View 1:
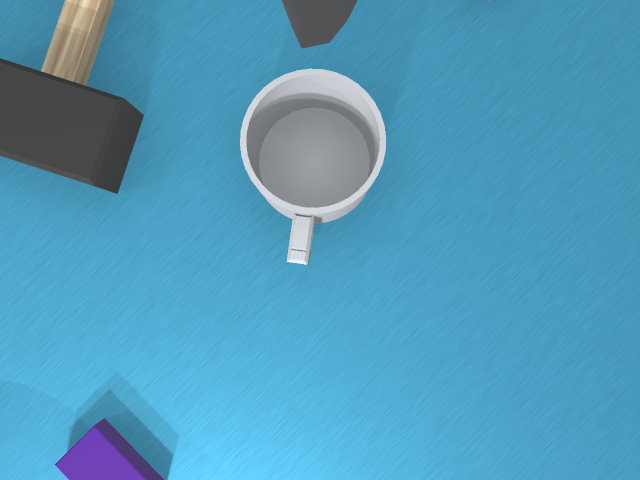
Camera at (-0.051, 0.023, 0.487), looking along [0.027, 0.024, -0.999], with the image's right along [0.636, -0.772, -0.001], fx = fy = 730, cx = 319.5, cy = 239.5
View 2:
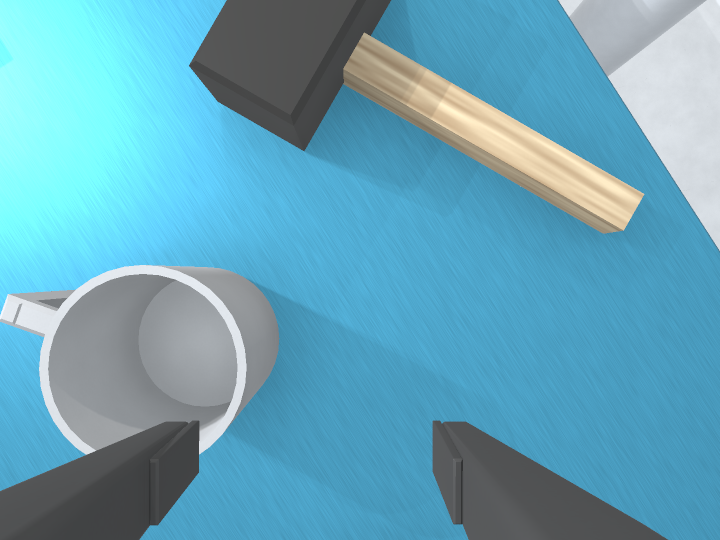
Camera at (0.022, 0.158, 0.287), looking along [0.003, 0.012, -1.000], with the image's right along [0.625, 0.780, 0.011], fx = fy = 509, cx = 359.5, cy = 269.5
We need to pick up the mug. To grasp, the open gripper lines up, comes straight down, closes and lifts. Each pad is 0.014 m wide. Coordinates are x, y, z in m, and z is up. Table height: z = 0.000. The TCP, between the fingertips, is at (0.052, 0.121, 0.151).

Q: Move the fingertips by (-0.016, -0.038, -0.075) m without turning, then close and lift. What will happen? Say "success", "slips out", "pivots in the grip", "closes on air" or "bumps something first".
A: success

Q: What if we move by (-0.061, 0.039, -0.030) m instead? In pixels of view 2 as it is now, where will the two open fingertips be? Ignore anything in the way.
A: (203, 193) and (394, 194)

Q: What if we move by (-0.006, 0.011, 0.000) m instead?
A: (217, 402) and (449, 402)

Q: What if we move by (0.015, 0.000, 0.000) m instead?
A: (235, 490) and (467, 489)

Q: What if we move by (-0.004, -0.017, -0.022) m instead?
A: (169, 448) and (370, 448)
